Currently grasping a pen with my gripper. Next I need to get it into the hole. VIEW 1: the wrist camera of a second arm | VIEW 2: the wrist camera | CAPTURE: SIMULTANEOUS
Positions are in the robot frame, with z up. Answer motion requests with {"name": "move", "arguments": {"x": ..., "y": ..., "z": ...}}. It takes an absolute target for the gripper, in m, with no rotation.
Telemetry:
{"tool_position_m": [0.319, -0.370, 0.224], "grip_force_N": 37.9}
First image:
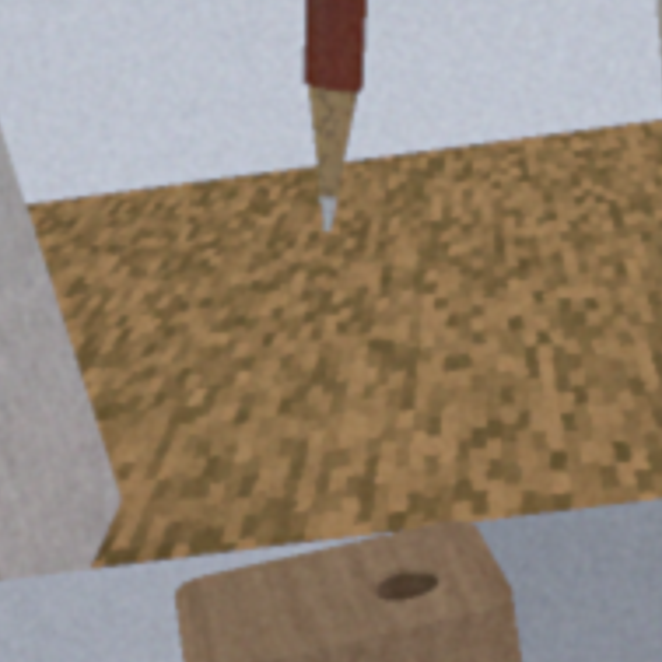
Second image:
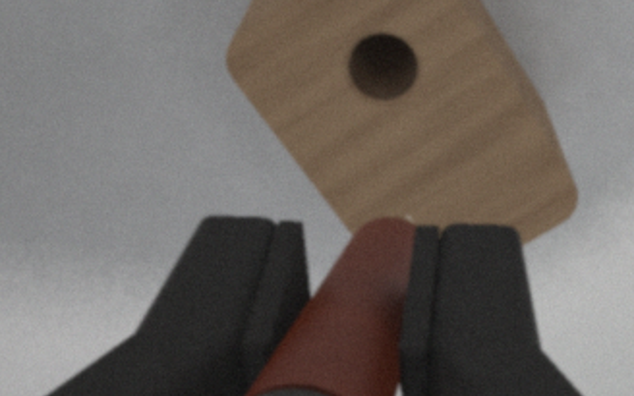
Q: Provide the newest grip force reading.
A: 37.9 N
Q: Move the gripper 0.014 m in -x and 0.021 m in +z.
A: {"name": "move", "arguments": {"x": 0.305, "y": -0.370, "z": 0.245}}
